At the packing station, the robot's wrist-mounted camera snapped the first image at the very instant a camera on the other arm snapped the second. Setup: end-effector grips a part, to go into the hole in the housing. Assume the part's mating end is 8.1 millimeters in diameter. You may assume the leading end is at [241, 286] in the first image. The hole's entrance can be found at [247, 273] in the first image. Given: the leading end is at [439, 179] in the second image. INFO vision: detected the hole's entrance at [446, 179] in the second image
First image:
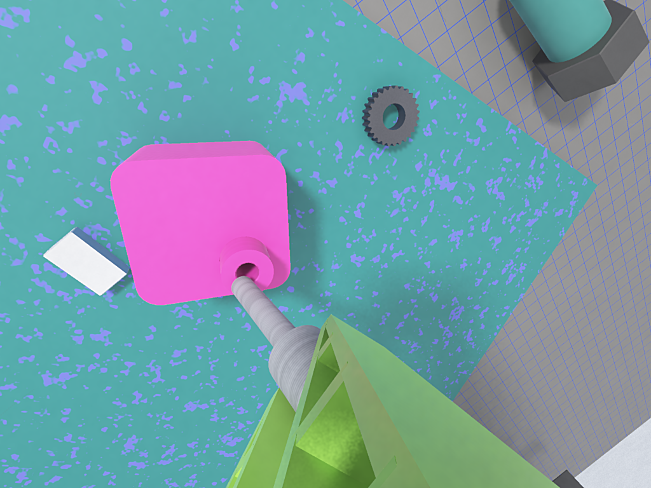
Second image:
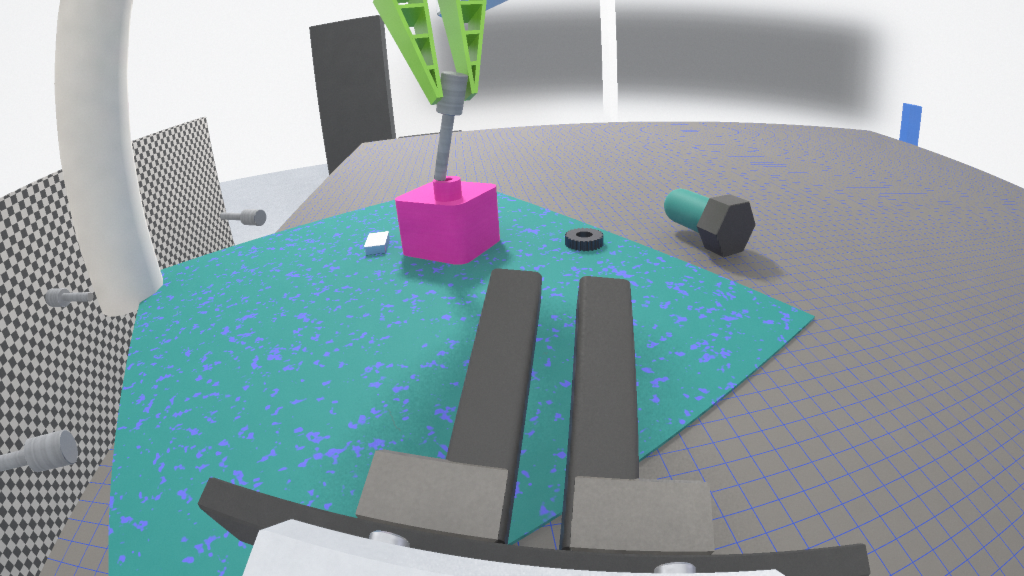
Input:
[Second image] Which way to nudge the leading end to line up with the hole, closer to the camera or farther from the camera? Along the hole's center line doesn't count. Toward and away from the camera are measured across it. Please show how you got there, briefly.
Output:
The second image: leading end at [439, 179], hole at [446, 179]
The first image: leading end at [241, 286], hole at [247, 273]
Let g be the gap along the axis, d the offset away from the second image's camera, and s the offset to the right in the second image
s ≈ -4.7 mm
In the second image it looks 0.6 mm out along the axis: 0.97 g + 0.24 d = 0.6
In the first image it looks 4.0 mm out along the axis: 0.46 g - 0.76 d - 0.47 s = 4.0
Solving: g = 1.0 mm, d = -1.7 mm
Answer: farther

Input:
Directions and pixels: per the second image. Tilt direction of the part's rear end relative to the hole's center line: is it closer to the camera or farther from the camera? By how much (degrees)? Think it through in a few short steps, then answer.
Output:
If it were straight, the part would be seen about 76° from end-on
It's seen about 71° from end-on
Its rear end leans 76 - 71 = 5° closer to the camera, so its leading end points farther from the camera
Answer: 5° closer

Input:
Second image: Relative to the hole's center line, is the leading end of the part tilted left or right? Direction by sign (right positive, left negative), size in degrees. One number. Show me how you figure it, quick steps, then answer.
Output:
Leading end at [439, 179]
50 mm back along its center line: [449, 107]
If it were straight, that would be at [432, 106]
The difference has a component of 17.2 px right
At about 1.55 px/mm, that's 17.2 / 1.55 = 11.1 mm
Its rear end leans asin(11.1 / 50) = 13° that way, so its leading end points left
Answer: -13

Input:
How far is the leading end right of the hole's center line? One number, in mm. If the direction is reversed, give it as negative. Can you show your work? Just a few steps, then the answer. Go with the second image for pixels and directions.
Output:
Leading end at [439, 179], hole at [446, 179]
Gap along the axis ≈ 1.0 mm
Pushed straight in, it lands at [439, 180]
Its miss has a component of 6.9 px left
Scale that way ≈ 1.47 px/mm
Offset = 6.9 / 1.47 = 4.7 mm
Answer: -4.7
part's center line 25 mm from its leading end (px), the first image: [267, 316]
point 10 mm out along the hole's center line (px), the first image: [250, 286]
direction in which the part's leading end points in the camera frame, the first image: [-0.51, -0.29, 0.81]
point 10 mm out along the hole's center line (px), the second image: [445, 165]
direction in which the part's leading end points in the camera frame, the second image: [-0.18, 0.84, 0.50]
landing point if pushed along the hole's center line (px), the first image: [241, 284]

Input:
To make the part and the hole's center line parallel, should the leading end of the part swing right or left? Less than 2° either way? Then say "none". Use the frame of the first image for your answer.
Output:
right

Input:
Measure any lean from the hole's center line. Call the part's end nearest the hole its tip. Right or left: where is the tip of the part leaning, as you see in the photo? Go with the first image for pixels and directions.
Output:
left
